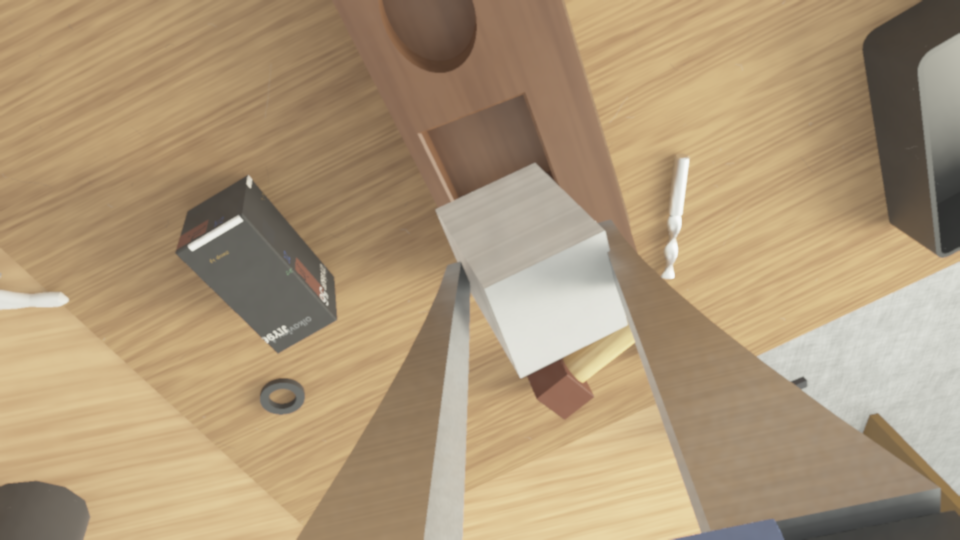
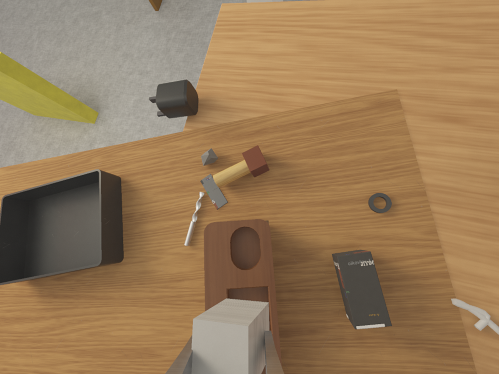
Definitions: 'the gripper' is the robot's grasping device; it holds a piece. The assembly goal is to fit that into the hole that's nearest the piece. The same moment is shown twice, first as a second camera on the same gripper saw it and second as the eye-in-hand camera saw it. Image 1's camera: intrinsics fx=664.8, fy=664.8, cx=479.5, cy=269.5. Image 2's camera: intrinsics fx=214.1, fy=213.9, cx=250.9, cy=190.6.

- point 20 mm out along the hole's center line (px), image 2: x=248, y=318
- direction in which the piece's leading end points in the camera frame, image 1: [-0.32, -0.50, 0.80]
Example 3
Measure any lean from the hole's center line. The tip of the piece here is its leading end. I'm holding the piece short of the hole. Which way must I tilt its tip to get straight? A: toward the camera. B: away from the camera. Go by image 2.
B
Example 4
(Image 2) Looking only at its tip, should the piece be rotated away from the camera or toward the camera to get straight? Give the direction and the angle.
Away from the camera, 2°
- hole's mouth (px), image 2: x=249, y=310
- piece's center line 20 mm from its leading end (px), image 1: x=524, y=260
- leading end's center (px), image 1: x=501, y=229
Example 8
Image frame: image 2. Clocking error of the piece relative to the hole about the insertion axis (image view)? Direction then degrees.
CW 4 deg
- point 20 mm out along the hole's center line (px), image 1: x=494, y=188
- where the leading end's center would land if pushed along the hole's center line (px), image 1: x=493, y=165
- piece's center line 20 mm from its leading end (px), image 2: x=236, y=337
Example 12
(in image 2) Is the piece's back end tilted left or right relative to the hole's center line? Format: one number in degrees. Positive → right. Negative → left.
-17
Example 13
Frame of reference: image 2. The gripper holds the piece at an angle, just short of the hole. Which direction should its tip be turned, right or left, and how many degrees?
Left, 17 degrees
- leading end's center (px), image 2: x=246, y=325
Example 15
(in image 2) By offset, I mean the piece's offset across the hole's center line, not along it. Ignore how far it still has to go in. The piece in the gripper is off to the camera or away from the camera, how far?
To the camera, 2 mm.
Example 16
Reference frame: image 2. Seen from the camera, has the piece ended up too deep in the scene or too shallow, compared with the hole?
Too shallow
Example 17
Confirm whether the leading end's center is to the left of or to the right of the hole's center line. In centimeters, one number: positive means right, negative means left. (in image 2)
-0.1
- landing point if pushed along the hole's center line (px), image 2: x=248, y=307
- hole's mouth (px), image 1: x=490, y=160
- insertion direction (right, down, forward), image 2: [0.02, 0.22, 0.97]
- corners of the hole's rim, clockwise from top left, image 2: x=227, y=289, x=268, y=287, x=271, y=332, x=229, y=335
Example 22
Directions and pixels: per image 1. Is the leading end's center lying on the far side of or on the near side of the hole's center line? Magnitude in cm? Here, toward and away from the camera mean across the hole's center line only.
far side, 0.2 cm
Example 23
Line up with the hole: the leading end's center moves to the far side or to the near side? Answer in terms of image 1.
near side
